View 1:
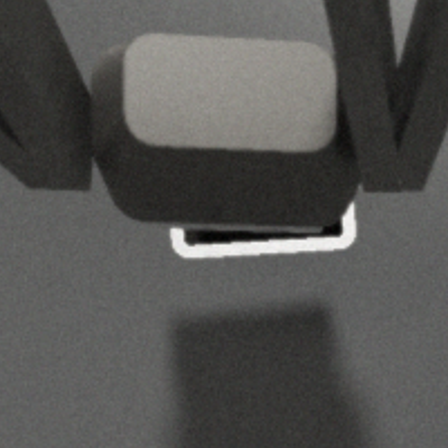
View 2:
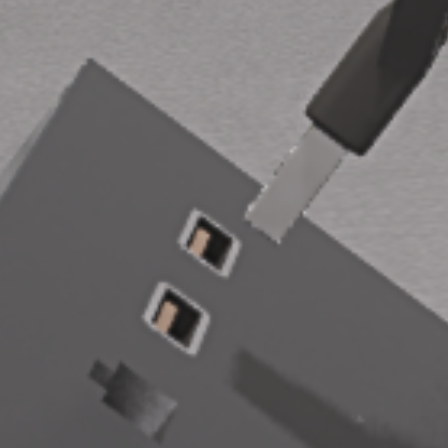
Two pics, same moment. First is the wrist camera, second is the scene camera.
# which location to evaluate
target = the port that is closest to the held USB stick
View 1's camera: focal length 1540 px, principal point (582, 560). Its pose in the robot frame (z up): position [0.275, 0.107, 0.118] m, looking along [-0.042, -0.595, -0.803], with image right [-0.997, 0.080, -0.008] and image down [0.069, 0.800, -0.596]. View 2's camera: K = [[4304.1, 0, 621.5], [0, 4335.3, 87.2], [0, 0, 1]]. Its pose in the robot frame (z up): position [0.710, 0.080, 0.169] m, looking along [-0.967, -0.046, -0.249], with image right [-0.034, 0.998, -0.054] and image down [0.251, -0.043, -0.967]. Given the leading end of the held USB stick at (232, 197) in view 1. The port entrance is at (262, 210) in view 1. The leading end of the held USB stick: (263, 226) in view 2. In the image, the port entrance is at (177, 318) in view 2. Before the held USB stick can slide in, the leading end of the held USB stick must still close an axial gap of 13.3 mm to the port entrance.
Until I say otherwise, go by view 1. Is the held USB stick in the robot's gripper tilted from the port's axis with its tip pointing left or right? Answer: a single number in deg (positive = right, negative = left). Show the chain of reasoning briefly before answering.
Tip at (232, 197)
20 mm back along its center line: (232, 134)
If it were straight, that would be at (167, 137)
The difference has a component of 63.7 px right
At about 18.22 px/mm, that's 63.7 / 18.22 = 3.5 mm
Its back end leans asin(3.5 / 20) = 10° that way, so its tip points left
Answer: -10
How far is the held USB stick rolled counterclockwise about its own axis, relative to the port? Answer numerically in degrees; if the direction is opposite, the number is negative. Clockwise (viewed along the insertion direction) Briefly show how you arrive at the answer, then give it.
Across its tip, its midline runs from (141, 194) to (321, 200)
Matched to the port, that would run from (141, 200) to (321, 195)
So it's rolled about 4° clockwise
Answer: -4
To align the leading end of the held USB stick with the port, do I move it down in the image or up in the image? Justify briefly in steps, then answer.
Tip at (232, 197), port at (262, 210)
Gap along the axis ≈ 13.3 mm
Pushed straight in, it lands at (263, 227)
Its miss has a component of 16.3 px down in the image
Scale that way ≈ 13.18 px/mm
Offset = 16.3 / 13.18 = 1.2 mm
Answer: up
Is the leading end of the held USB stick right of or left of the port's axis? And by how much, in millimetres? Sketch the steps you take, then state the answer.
Tip at (232, 197), port at (262, 210)
Gap along the axis ≈ 13.3 mm
Pushed straight in, it lands at (263, 227)
Its miss has a component of 1.4 px right
Scale that way ≈ 13.13 px/mm
Offset = 1.4 / 13.13 = 0.1 mm
Answer: right, 0.1 mm
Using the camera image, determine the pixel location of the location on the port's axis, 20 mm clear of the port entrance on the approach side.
(211, 160)
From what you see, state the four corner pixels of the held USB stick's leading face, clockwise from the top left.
(140, 161), (321, 168), (321, 233), (141, 228)
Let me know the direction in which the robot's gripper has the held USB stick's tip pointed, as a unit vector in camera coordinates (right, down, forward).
[-0.22, -0.05, 0.97]
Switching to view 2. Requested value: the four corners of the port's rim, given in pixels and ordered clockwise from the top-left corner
(166, 286), (203, 313), (187, 350), (150, 322)
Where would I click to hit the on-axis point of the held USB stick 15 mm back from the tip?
(352, 107)
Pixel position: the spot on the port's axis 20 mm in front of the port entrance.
(292, 168)
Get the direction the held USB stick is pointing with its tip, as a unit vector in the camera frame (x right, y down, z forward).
[-0.60, 0.80, 0.05]
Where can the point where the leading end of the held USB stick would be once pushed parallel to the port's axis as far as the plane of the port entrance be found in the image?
(186, 325)
